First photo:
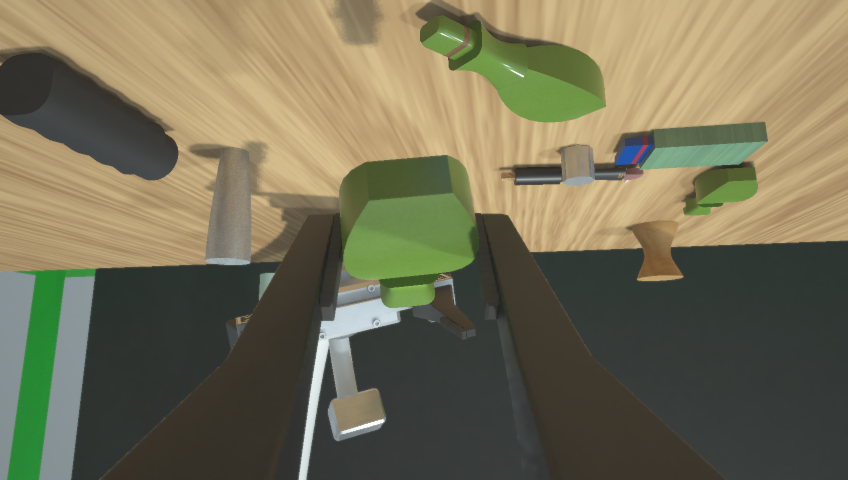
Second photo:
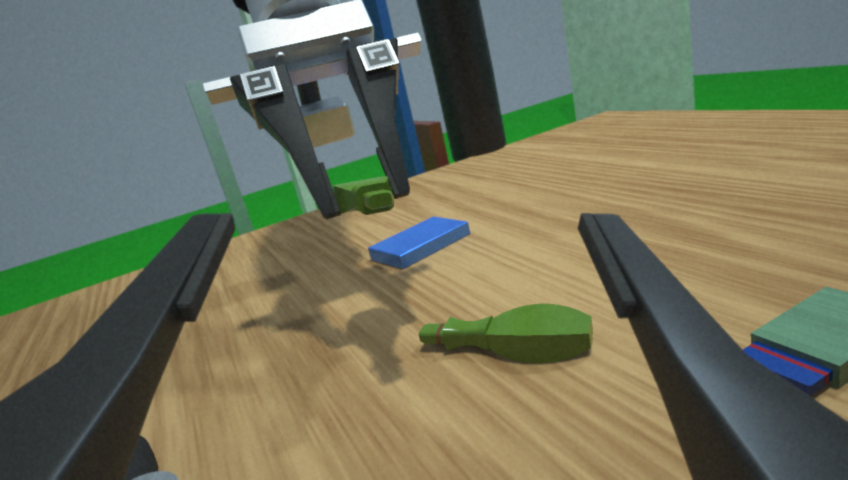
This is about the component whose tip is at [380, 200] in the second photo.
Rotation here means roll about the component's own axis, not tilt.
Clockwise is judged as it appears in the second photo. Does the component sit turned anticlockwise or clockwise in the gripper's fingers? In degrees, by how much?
clockwise, 6 degrees
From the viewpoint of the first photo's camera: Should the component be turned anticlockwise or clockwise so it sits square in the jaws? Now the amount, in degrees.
clockwise, 6 degrees
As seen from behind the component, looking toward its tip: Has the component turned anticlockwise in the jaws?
yes
